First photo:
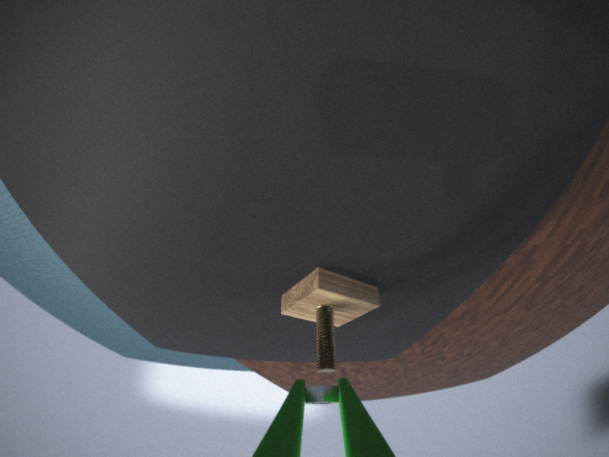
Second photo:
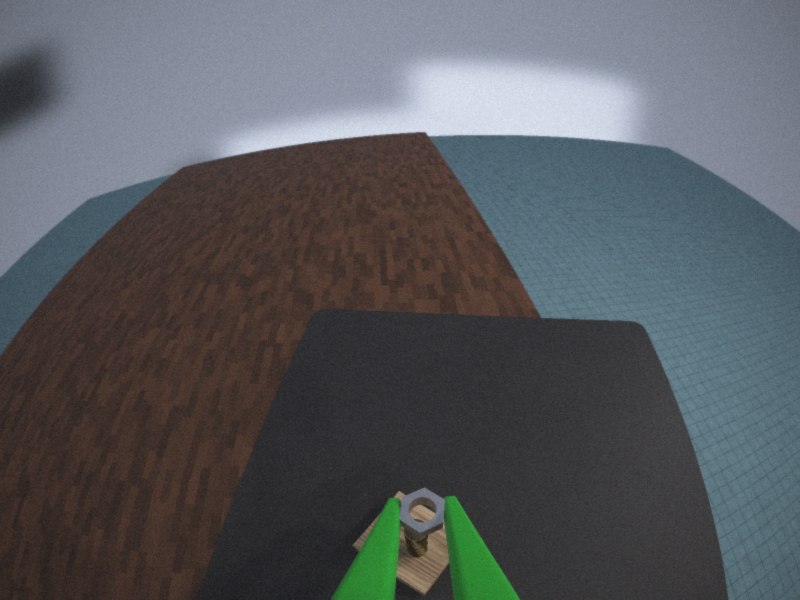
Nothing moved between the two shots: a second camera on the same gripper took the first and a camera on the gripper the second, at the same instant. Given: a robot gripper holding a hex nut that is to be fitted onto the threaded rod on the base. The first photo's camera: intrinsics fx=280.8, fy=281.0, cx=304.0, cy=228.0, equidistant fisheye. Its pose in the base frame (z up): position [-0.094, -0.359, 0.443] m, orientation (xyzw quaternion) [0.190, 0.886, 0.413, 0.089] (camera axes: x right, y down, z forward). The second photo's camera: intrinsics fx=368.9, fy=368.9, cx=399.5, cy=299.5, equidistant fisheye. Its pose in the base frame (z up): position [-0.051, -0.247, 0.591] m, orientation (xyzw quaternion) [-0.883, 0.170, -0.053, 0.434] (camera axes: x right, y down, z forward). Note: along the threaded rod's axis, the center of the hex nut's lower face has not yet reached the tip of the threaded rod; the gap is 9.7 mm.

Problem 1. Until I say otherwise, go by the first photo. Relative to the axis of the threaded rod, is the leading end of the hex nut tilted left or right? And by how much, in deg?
0 deg
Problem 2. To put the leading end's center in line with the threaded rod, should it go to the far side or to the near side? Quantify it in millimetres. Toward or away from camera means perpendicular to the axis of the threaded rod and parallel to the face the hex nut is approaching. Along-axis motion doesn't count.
Near side, 3.8 mm
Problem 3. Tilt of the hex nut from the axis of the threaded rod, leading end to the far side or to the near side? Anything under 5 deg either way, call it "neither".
neither
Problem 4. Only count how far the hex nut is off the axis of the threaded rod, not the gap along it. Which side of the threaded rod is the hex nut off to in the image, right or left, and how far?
Left, 3.3 mm
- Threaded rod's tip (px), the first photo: (326, 370)
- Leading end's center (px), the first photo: (321, 387)
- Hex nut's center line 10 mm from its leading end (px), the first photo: (321, 403)
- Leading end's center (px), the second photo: (422, 516)
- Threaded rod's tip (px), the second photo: (415, 529)
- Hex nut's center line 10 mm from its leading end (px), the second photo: (422, 509)
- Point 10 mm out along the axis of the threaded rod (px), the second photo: (415, 523)
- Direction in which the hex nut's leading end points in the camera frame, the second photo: [0.05, 0.79, 0.62]
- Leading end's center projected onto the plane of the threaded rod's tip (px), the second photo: (422, 522)
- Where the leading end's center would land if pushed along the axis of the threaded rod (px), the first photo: (321, 372)
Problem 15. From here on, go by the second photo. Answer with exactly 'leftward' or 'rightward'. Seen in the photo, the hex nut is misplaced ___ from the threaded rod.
rightward
